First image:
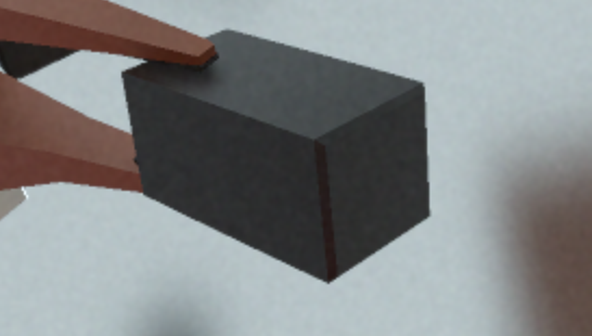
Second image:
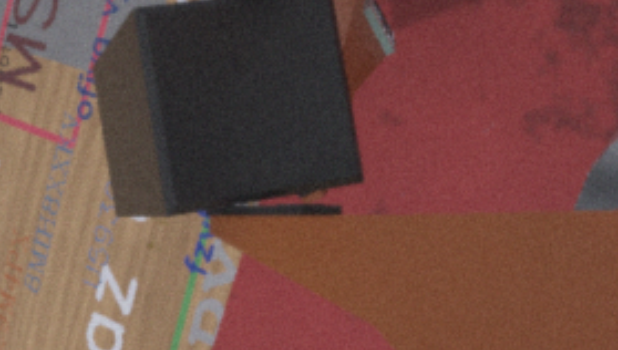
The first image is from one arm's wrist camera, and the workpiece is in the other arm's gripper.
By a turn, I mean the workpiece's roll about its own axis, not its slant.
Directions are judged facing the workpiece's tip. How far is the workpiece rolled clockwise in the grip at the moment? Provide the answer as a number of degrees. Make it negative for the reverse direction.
11
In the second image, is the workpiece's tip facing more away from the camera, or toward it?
away
